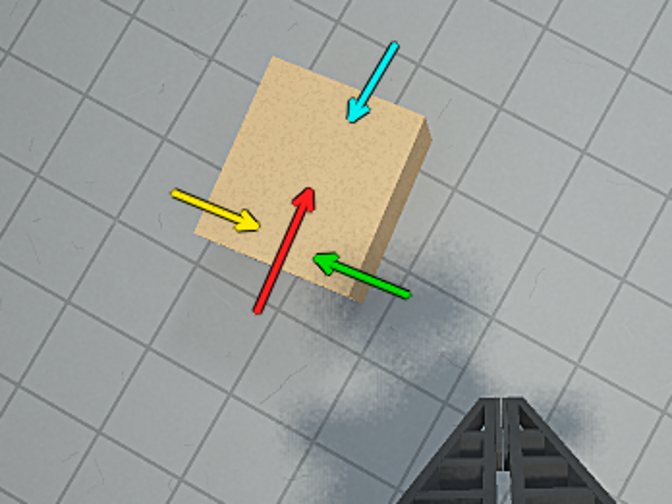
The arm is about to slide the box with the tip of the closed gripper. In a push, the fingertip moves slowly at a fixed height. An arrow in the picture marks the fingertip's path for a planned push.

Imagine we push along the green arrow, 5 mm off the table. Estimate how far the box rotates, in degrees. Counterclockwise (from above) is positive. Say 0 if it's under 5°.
-25

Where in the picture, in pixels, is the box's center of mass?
(319, 184)

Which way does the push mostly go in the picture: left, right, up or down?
left

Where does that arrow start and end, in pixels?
From (407, 295) to (317, 258)
